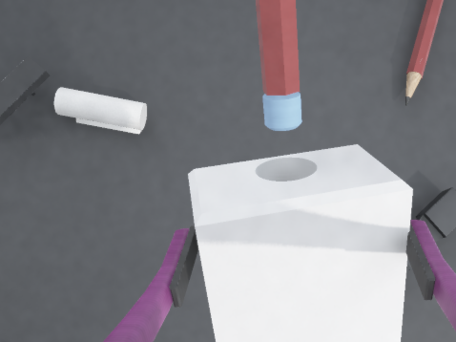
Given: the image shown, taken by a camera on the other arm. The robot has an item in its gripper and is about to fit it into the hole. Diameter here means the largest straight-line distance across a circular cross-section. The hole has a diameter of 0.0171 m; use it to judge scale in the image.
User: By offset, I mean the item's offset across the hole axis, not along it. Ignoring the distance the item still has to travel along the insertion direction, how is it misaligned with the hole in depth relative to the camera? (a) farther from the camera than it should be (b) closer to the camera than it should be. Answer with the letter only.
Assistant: a
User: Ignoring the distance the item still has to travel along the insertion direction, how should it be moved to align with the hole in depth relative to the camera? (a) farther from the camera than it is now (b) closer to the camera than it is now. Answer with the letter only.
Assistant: b
